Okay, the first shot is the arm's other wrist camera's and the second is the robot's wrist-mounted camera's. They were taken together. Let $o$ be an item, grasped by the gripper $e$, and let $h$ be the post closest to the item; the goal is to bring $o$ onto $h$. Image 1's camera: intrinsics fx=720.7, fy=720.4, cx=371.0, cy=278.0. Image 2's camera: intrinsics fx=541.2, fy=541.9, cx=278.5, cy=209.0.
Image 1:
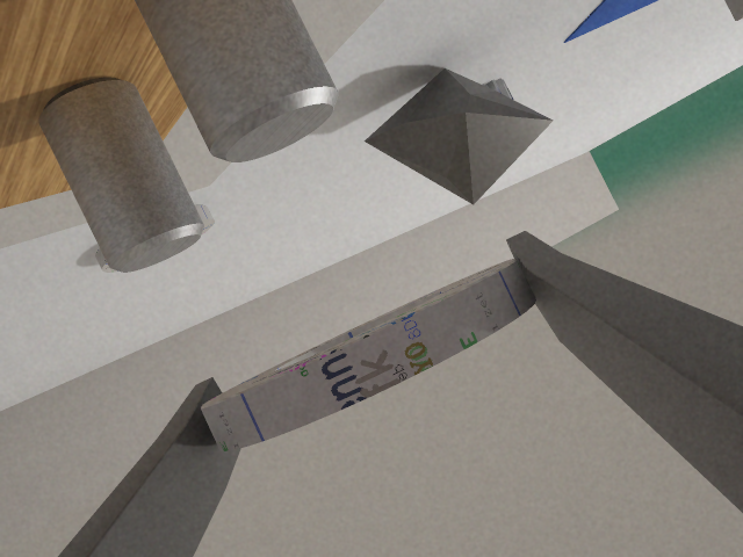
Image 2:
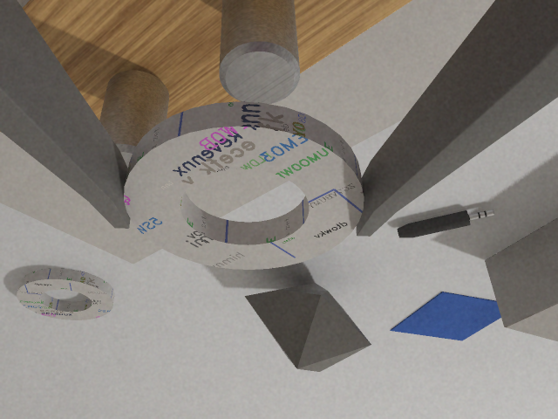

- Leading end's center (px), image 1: [359, 330]
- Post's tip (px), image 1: [280, 134]
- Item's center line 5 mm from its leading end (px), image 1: [370, 355]
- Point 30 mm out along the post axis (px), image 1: [356, 285]
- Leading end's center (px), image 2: [245, 186]
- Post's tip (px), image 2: [259, 79]
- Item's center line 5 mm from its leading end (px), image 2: [245, 201]
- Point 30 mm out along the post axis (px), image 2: [261, 153]
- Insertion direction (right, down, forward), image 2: [-0.03, -0.81, 0.58]
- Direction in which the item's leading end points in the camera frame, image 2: [-0.01, -0.81, 0.59]
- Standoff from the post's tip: 37 mm
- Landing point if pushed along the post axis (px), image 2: [246, 92]
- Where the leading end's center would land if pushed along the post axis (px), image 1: [269, 149]
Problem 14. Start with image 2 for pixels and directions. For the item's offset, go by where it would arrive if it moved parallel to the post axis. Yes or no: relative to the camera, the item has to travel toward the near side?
Yes
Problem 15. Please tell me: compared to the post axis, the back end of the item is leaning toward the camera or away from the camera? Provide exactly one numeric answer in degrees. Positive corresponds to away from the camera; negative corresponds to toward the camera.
0
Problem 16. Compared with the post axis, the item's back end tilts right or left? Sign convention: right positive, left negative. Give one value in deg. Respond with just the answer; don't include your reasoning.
-1
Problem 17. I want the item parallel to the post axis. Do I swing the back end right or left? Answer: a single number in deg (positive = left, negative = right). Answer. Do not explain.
-1
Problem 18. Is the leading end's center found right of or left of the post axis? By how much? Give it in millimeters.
Left, 4 mm
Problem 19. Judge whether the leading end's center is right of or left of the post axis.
Left
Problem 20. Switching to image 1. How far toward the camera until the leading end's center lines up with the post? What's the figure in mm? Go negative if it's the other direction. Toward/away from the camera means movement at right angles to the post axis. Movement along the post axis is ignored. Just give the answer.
6
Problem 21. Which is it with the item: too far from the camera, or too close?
Too far from the camera, 6 mm.
